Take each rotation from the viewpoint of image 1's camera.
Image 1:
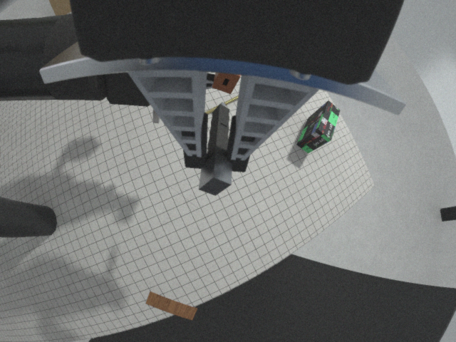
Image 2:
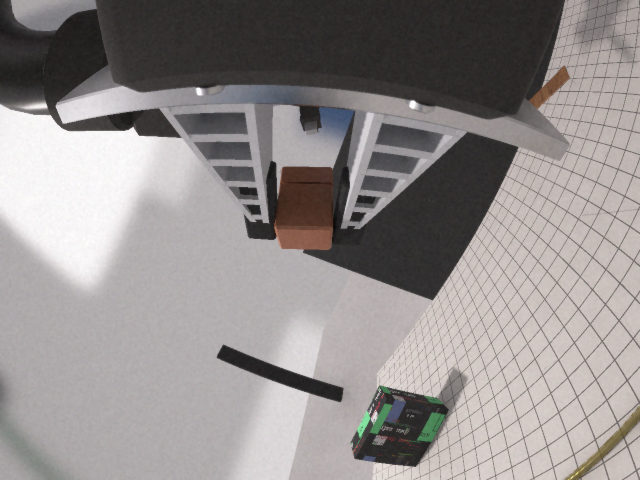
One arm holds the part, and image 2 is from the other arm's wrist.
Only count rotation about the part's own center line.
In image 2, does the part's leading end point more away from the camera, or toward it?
Toward

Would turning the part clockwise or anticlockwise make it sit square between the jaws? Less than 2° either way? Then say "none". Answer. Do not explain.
Anticlockwise

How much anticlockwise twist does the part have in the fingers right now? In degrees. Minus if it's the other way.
-30
